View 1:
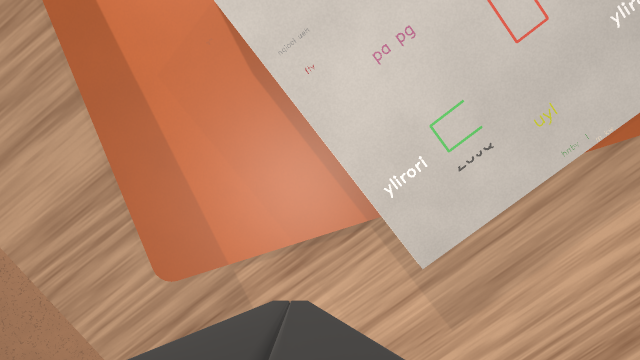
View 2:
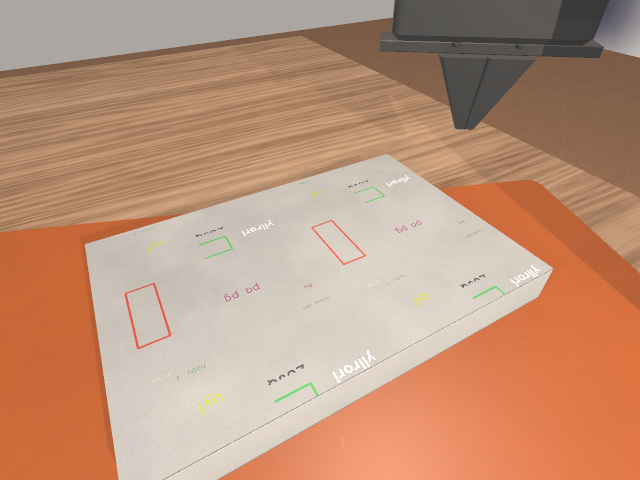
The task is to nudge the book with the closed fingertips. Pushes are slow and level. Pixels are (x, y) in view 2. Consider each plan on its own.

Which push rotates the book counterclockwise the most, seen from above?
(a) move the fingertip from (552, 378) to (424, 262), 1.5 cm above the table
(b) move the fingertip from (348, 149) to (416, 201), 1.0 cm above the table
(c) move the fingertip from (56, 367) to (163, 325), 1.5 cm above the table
(a)
